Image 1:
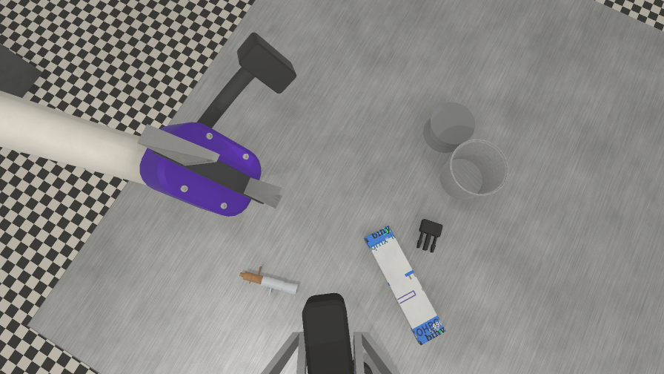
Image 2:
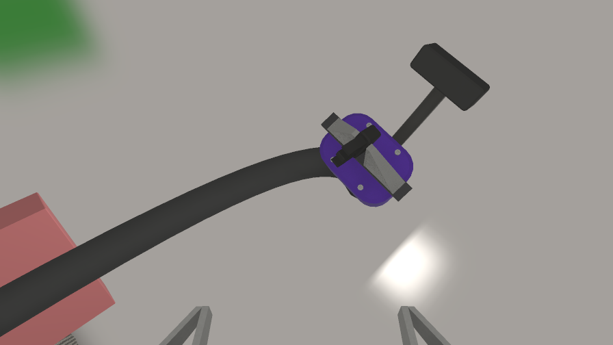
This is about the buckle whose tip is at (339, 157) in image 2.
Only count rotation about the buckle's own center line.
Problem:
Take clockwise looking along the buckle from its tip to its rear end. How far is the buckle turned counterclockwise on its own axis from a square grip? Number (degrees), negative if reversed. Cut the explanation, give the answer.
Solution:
-7
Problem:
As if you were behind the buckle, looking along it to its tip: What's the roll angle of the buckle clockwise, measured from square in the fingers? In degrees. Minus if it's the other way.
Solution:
-7
